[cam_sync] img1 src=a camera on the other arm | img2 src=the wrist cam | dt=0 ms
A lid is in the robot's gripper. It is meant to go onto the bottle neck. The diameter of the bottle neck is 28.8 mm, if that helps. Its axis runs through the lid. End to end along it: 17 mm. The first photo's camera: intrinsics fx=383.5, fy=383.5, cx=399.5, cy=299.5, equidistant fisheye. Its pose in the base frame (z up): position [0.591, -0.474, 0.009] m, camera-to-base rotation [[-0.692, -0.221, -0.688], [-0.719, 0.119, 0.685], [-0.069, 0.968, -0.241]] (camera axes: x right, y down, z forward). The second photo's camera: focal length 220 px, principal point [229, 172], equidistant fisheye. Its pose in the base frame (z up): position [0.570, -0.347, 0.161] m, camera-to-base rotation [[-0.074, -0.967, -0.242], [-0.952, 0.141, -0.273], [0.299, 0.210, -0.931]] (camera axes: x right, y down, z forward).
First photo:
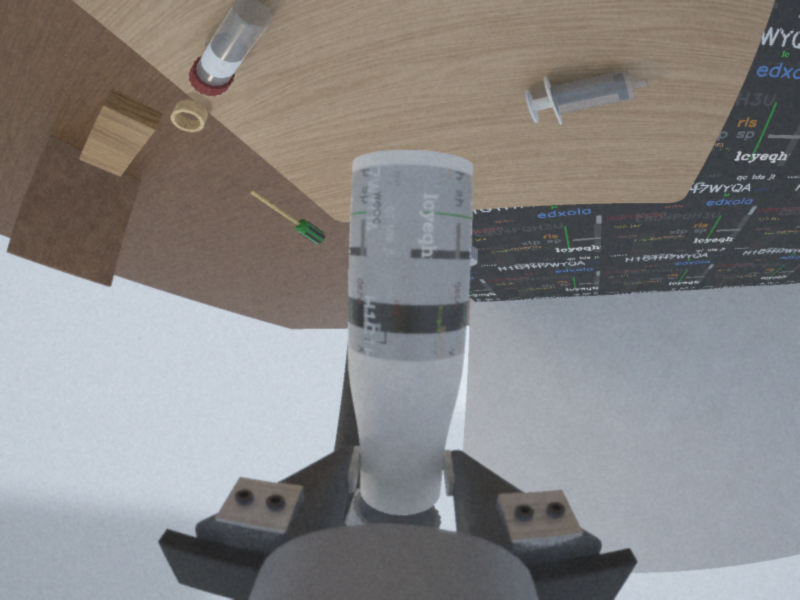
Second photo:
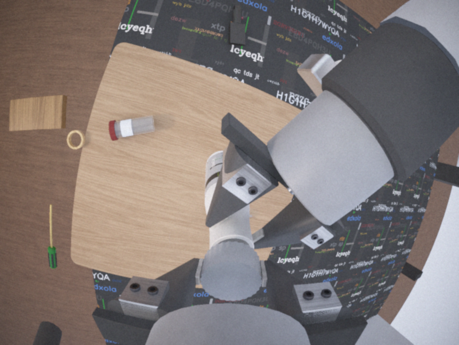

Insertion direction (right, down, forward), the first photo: [0.03, -0.99, -0.14]
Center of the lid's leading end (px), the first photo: [397, 510]
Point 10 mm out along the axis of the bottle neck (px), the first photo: [399, 511]
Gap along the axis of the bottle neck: 10.0 mm
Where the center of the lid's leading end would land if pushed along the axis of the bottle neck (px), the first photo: [398, 490]
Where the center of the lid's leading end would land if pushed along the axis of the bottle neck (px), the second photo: [230, 250]
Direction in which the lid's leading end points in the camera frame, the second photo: [0.03, -0.34, 0.94]
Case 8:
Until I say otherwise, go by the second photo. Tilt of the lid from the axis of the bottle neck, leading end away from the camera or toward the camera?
Away
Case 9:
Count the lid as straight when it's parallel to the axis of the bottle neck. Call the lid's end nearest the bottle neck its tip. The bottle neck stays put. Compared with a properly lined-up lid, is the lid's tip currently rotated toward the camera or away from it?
The tip is rotated 11° away from the camera.
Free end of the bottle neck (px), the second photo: [232, 250]
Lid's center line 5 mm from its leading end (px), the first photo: [394, 520]
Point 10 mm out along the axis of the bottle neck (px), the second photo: [233, 262]
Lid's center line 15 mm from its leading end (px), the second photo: [231, 280]
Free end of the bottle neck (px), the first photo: [400, 491]
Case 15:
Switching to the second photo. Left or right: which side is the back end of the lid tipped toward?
Left
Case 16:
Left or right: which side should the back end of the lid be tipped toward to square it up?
Right
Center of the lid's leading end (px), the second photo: [231, 262]
